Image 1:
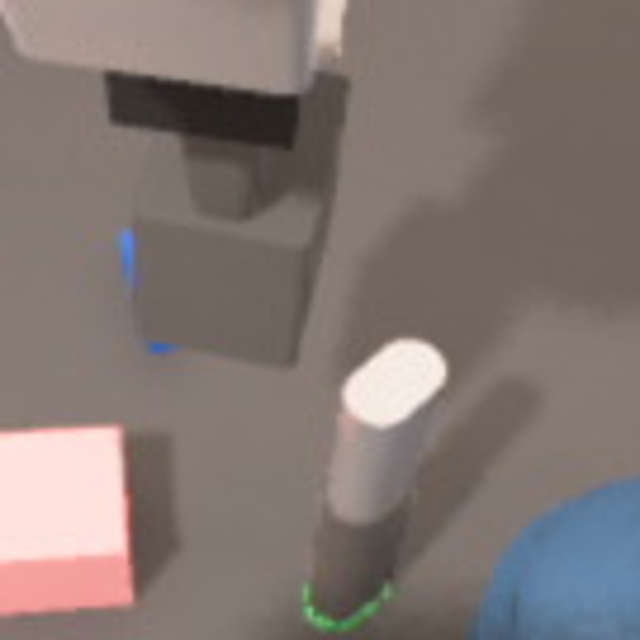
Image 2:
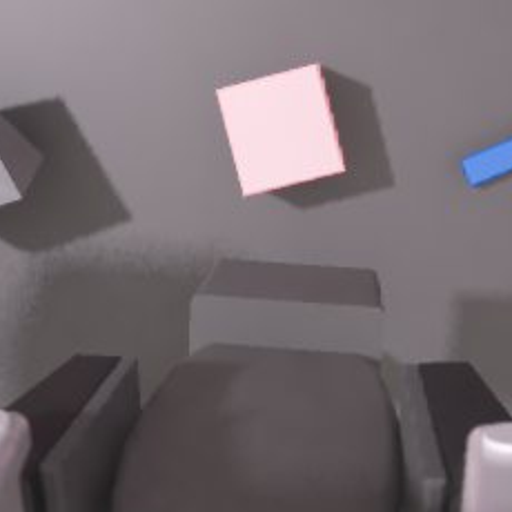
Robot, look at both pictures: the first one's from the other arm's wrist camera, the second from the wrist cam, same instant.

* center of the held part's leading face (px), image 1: [236, 273]
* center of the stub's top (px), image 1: [395, 382]
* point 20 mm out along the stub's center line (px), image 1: [416, 290]
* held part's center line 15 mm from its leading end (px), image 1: [240, 195]
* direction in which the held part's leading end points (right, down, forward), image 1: [-0.04, 0.48, 0.88]
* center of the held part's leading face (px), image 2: [293, 323]
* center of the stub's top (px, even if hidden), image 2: [266, 422]
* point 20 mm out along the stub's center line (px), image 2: [255, 468]
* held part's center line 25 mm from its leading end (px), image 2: [283, 374]
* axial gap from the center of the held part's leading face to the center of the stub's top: 11 mm
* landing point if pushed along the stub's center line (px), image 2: [296, 306]
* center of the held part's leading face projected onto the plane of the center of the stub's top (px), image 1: [234, 322]
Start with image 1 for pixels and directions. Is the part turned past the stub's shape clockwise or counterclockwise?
counterclockwise
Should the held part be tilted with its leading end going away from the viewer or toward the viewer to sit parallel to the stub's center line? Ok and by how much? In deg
0°
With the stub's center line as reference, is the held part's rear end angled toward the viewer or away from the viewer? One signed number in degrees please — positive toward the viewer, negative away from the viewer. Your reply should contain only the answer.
0
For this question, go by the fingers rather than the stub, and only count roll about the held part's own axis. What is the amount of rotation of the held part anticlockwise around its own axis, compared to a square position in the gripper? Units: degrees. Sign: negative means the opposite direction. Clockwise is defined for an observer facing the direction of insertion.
-4
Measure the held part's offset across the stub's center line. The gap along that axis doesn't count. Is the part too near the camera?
No
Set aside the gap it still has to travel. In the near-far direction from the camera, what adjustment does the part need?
Move it nearer the camera.
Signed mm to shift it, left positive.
-23 mm
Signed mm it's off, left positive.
23 mm
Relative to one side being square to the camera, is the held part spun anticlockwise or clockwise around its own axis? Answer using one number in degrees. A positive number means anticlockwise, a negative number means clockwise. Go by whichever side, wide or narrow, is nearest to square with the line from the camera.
-10
